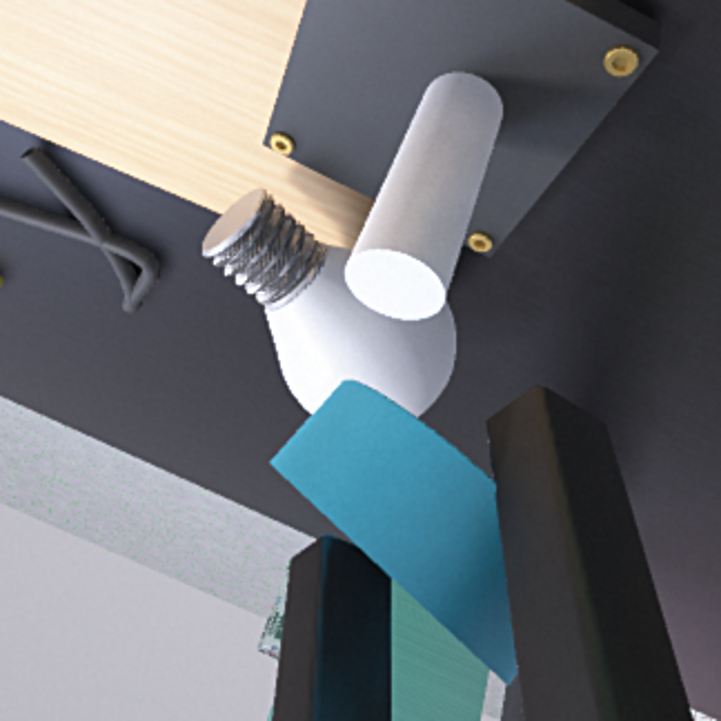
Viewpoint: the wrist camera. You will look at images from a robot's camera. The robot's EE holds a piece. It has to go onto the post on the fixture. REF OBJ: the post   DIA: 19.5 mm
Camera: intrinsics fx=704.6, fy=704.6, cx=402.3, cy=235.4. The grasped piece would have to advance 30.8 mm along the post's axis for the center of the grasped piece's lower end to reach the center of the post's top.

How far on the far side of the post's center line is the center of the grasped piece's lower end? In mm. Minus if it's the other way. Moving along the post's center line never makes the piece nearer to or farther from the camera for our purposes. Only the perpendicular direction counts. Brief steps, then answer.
Leading end at [451, 477], post at [394, 286]
Gap along the axis ≈ 30.8 mm
Pushed straight on, it lands at [489, 326]
Its miss has a component of 8.8 px away from the camera
Scale that way ≈ 3.21 px/mm
Offset = 8.8 / 3.21 = 2.7 mm
=> 2.7
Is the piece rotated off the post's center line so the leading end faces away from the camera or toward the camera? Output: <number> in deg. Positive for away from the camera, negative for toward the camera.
-18
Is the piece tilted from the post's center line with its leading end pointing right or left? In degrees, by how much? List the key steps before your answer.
Leading end at [451, 477]
10 mm back along its center line: [411, 529]
If it were straight, that would be at [436, 539]
The difference has a component of 24.9 px left
At about 6.63 px/mm, that's 24.9 / 6.63 = 3.8 mm
Its back end leans asin(3.8 / 10) = 22° that way, so its leading end points right
=> Right, 22°
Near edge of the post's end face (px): [401, 253]
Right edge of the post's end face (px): [443, 302]
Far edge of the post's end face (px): [387, 315]
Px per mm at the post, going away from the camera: 3.3
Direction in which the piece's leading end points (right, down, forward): [0.64, -0.69, 0.34]
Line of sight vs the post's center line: 53°
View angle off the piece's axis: 82°
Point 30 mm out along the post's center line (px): [340, 426]
